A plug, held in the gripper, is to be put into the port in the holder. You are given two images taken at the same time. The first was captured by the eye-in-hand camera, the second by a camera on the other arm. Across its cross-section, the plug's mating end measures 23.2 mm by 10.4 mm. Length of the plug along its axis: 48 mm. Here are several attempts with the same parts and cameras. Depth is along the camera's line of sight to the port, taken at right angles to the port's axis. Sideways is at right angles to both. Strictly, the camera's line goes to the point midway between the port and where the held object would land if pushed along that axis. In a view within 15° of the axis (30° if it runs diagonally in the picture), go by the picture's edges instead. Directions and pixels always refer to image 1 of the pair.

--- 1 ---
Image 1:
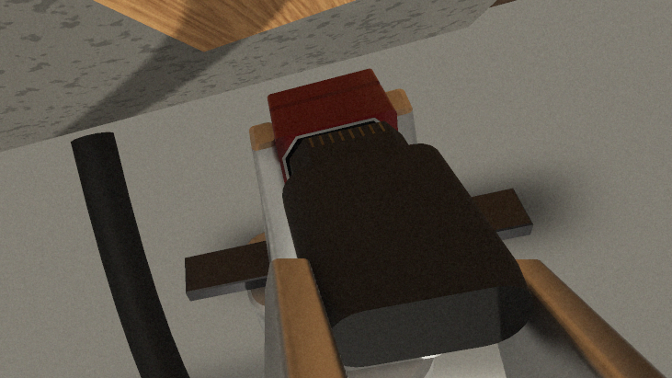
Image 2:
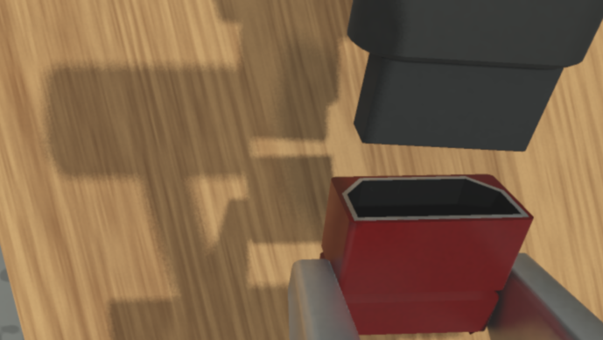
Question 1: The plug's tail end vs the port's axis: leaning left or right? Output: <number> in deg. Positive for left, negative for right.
-2
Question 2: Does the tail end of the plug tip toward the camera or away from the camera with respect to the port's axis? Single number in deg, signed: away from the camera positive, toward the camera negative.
2
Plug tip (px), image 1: x=345, y=150

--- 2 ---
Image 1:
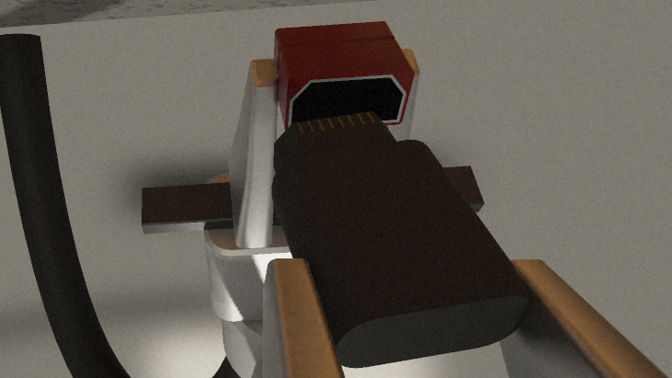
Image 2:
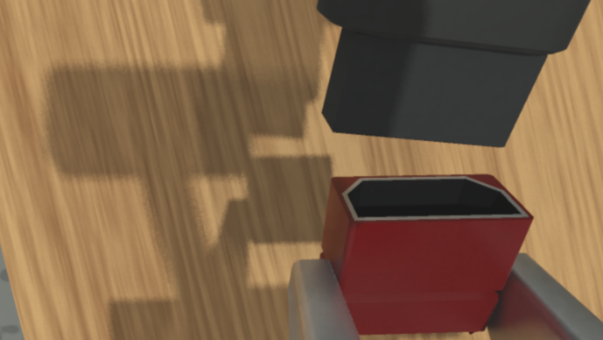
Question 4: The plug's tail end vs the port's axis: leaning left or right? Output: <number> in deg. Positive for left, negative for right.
-6
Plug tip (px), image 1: x=329, y=137

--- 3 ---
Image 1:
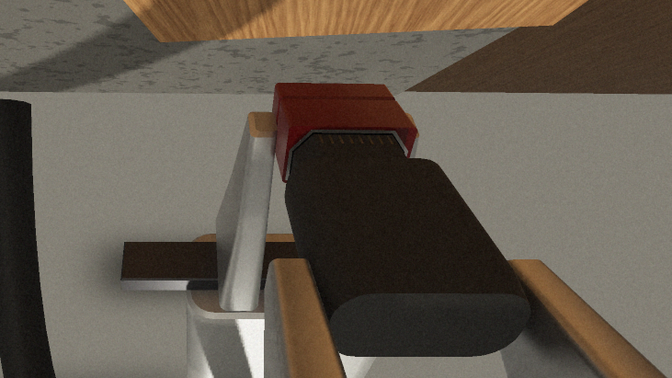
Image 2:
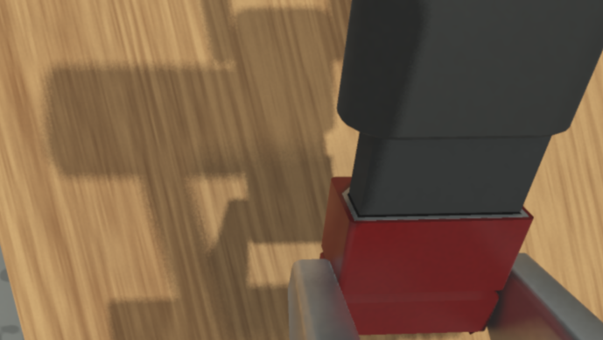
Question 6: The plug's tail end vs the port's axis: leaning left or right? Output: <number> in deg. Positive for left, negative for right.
0
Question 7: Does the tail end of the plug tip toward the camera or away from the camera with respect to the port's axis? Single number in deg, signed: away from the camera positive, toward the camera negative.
0
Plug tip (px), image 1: x=347, y=156

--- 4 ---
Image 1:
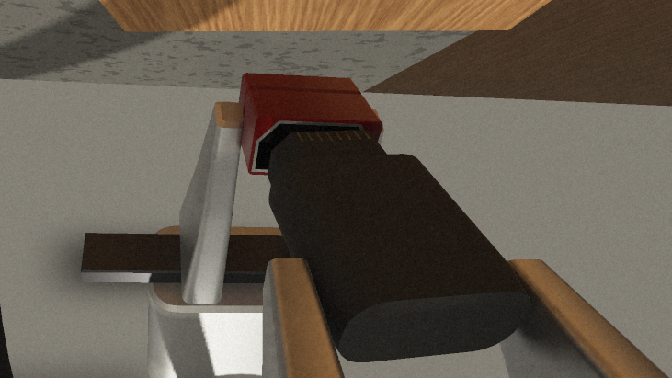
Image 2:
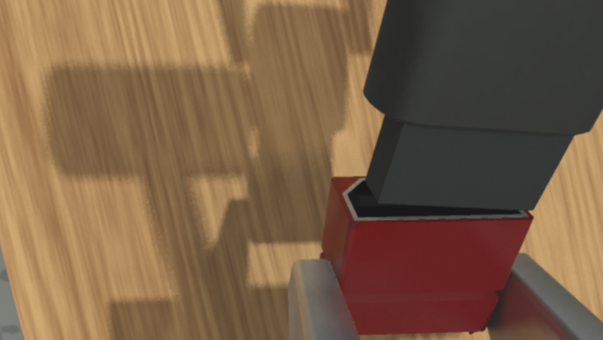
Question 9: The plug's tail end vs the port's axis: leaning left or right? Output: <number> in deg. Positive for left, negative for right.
-4
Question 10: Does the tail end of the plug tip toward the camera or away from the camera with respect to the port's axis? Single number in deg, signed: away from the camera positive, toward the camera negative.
4
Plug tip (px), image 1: x=324, y=152
